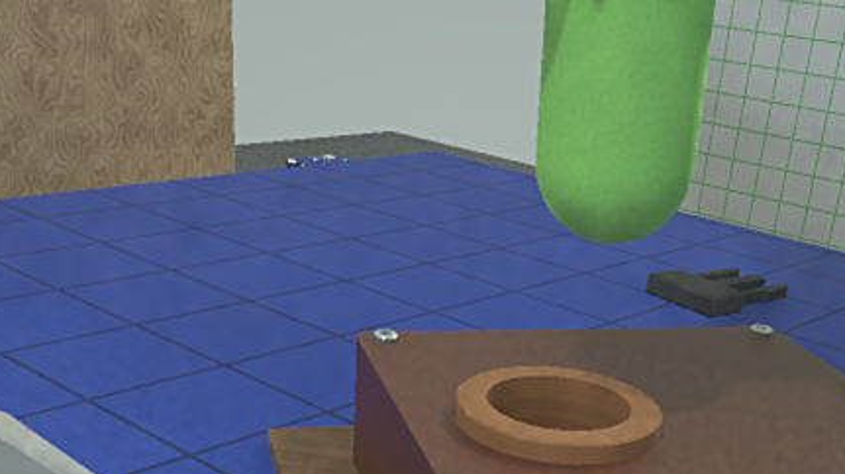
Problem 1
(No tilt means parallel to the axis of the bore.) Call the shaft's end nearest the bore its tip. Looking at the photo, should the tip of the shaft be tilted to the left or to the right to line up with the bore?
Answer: To the left.
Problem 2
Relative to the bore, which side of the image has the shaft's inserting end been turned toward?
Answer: Right
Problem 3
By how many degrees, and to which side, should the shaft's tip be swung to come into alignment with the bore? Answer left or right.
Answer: 2 degrees, left
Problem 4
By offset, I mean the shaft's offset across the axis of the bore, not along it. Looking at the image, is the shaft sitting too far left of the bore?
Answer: No
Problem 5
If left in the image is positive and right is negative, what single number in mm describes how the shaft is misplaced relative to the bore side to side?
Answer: -5 mm
